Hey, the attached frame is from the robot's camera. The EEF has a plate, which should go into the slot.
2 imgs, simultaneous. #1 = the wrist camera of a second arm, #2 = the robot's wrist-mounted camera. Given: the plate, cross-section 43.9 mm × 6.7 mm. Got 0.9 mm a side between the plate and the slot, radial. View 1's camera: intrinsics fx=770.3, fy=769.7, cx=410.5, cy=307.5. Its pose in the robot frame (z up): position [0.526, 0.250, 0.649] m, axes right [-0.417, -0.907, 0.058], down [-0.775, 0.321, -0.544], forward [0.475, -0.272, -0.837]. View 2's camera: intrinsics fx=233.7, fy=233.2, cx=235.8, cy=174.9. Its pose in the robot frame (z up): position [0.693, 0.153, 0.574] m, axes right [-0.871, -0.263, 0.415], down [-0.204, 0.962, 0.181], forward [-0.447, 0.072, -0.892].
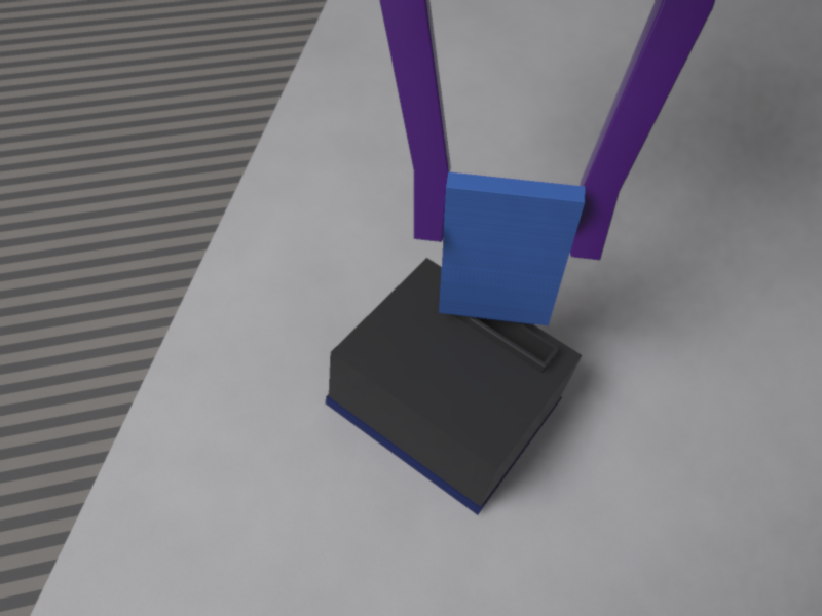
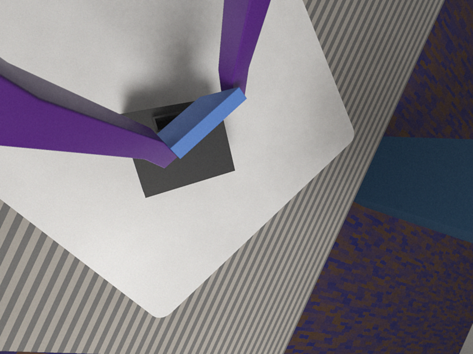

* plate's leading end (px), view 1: [494, 312]
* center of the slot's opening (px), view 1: [501, 324]
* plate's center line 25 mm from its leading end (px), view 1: [500, 277]
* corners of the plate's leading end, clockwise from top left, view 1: [440, 299], [549, 311], [548, 326], [438, 312]
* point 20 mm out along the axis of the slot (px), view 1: [511, 294]
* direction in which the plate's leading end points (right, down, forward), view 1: [0.00, 0.53, 0.85]
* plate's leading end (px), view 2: [181, 119]
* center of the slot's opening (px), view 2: [185, 118]
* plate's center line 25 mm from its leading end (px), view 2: [187, 119]
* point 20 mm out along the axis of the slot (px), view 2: [191, 115]
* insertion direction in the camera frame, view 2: [-0.40, -0.10, 0.91]
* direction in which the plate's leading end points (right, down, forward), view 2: [-0.39, -0.24, 0.89]
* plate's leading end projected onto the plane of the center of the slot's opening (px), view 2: [180, 119]
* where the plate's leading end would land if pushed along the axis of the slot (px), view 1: [491, 318]
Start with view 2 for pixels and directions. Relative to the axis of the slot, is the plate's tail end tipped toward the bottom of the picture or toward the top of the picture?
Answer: down
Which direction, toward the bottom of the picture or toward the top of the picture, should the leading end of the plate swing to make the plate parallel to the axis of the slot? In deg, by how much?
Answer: 7.8 deg down
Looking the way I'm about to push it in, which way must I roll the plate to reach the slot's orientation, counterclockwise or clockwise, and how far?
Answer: Clockwise, 28.6°.
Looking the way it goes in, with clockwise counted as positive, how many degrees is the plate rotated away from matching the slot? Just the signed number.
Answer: -28.6
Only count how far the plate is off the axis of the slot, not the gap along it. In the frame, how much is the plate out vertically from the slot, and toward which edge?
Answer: 1.3 mm, toward the bottom edge
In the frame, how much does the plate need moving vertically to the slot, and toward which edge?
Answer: 1.3 mm, toward the top edge
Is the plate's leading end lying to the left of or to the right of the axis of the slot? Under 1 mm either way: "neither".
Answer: left
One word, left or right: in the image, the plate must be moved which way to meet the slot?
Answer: right
